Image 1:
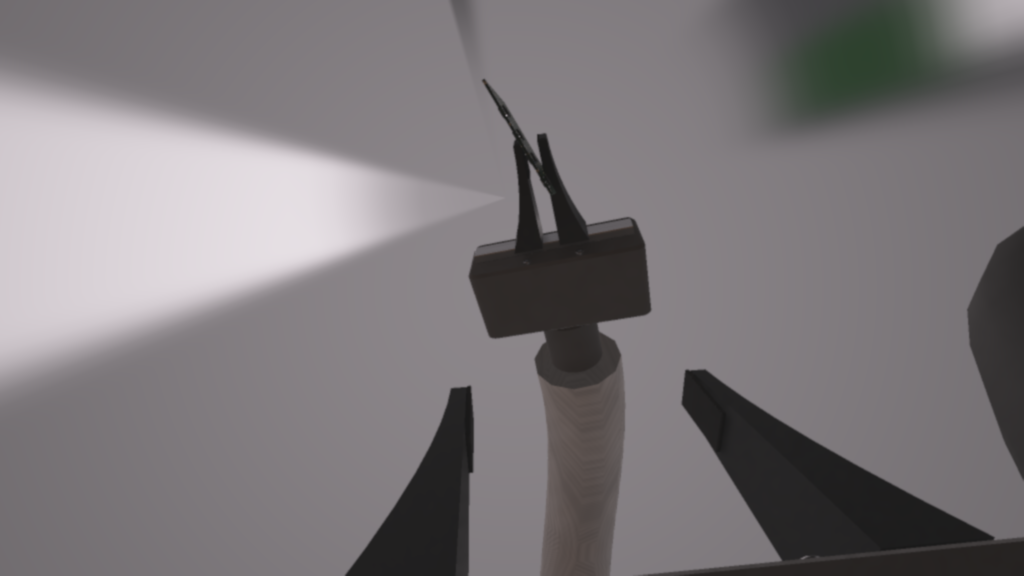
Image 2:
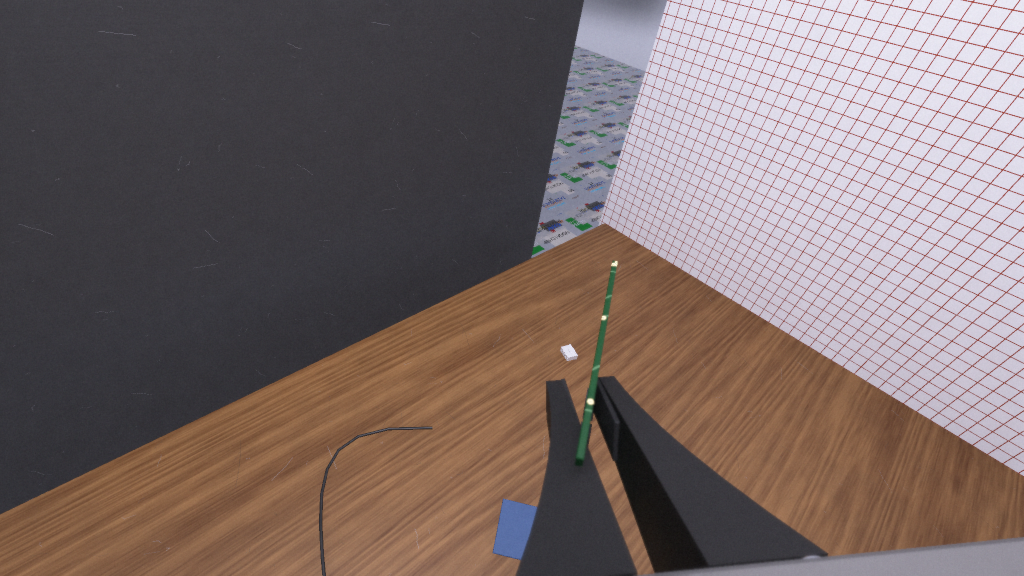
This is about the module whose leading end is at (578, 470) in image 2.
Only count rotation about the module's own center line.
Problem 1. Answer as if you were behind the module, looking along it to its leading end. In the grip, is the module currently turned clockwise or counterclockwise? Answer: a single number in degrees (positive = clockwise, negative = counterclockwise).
+20
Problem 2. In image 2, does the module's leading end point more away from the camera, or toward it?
away
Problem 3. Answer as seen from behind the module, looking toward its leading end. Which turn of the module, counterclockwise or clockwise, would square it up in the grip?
counterclockwise
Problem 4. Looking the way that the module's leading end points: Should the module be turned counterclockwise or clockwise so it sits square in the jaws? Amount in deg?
counterclockwise, 20°
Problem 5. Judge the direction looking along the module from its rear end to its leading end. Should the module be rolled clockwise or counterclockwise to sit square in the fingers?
counterclockwise
